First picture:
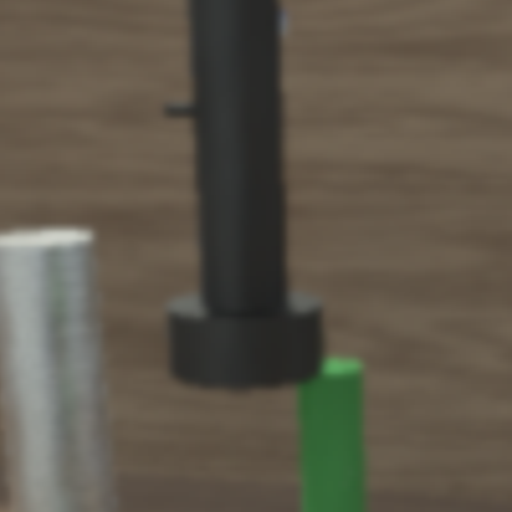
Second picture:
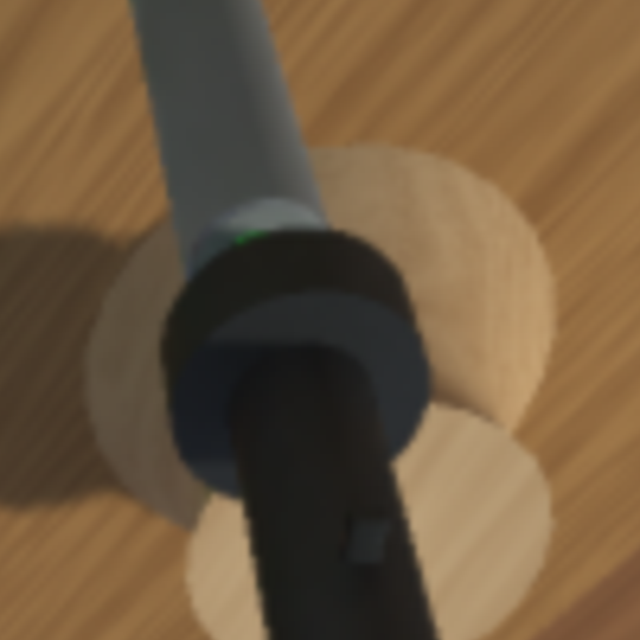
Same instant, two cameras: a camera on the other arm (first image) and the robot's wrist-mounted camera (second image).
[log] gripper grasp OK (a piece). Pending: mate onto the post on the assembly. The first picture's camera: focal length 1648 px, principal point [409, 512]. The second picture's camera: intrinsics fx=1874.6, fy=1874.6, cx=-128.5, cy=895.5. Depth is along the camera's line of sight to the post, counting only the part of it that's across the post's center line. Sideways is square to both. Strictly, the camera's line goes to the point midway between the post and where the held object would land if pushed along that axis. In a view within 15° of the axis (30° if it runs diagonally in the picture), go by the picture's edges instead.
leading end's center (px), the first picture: [247, 373]
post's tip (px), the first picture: [328, 366]
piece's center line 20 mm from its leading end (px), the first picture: [241, 221]
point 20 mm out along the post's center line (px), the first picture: [322, 218]
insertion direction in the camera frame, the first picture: [0.03, 0.96, 0.29]
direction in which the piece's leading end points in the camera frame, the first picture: [0.01, 0.95, 0.30]
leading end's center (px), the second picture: [284, 337]
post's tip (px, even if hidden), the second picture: [304, 449]
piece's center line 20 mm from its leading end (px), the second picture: [318, 490]
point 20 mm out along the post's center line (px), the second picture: [342, 599]
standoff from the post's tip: 0.7 mm
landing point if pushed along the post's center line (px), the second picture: [283, 332]
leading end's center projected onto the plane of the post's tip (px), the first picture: [247, 378]
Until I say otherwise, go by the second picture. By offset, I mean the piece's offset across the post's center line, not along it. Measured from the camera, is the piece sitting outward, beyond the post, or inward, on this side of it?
Inward
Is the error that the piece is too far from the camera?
No
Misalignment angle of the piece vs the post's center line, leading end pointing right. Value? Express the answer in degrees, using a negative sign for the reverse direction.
1
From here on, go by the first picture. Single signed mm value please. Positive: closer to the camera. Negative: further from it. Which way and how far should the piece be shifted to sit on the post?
-5.5
